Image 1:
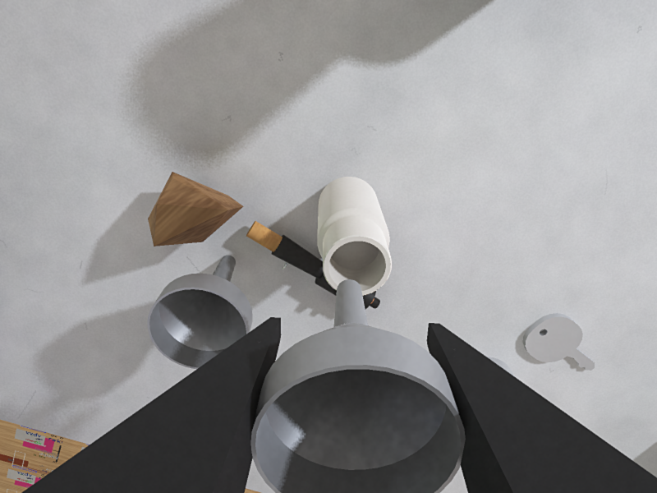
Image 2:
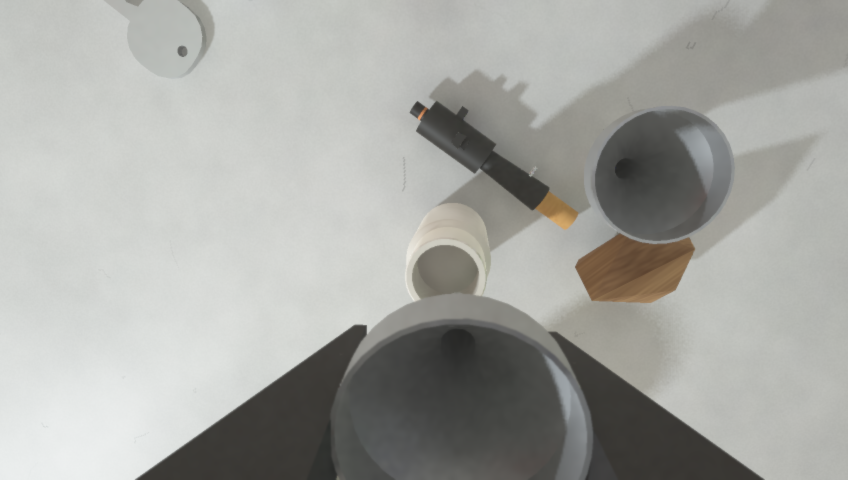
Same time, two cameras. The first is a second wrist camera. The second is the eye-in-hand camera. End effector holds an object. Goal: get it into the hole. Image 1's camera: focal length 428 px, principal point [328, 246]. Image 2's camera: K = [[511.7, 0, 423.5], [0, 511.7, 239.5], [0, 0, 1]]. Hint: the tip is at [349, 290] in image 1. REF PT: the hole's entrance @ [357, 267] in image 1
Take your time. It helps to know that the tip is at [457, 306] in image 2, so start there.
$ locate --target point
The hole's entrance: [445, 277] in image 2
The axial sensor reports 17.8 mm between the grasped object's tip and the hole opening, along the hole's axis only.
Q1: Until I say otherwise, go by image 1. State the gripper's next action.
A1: It's lined up and straight, so slide it straight in.
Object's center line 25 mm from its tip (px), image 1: [351, 344]
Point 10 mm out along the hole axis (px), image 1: [359, 282]
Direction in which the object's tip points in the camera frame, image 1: [0.02, -0.41, 0.91]
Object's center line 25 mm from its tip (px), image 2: [457, 351]
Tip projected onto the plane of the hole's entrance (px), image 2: [458, 285]
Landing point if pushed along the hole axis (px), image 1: [346, 261]
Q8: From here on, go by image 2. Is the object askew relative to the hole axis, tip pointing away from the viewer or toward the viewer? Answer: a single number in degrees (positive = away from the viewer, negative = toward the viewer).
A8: -1.1
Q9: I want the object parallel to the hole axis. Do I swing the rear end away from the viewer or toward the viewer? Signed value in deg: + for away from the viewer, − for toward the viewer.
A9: -1.1
